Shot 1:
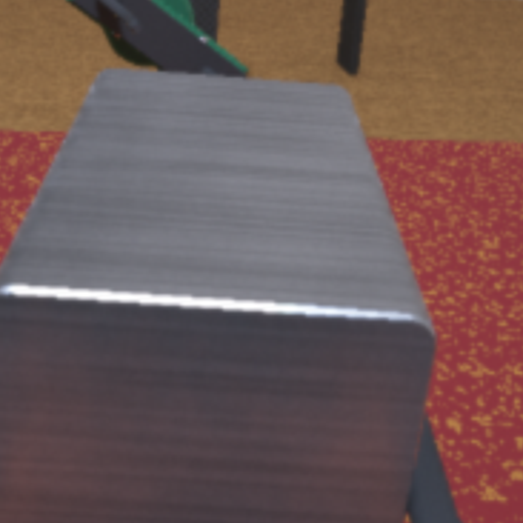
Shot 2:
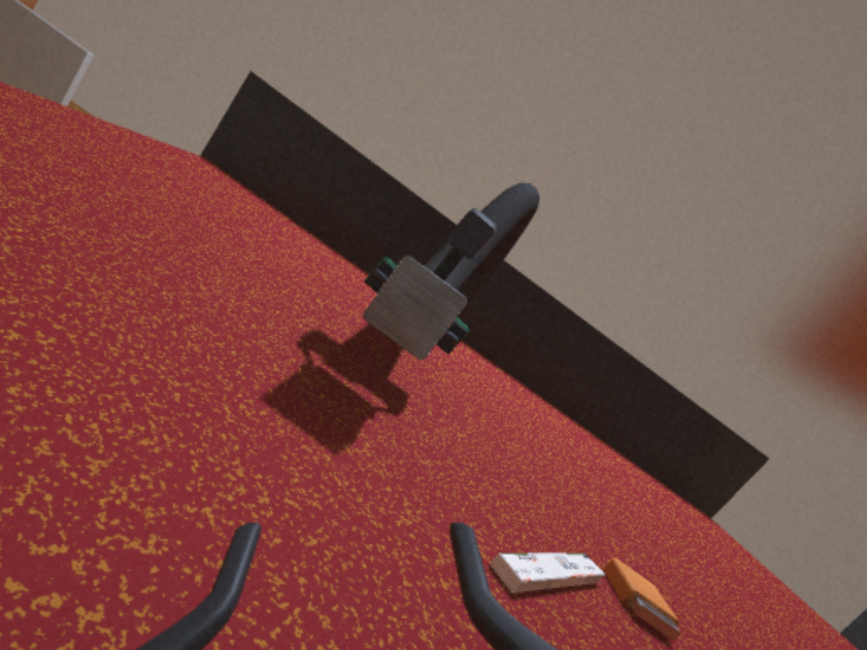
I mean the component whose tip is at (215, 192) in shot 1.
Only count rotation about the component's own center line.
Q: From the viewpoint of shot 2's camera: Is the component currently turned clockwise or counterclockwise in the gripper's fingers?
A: Counterclockwise

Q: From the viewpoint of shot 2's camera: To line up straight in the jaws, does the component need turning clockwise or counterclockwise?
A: Clockwise

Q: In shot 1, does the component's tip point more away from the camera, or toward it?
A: Away
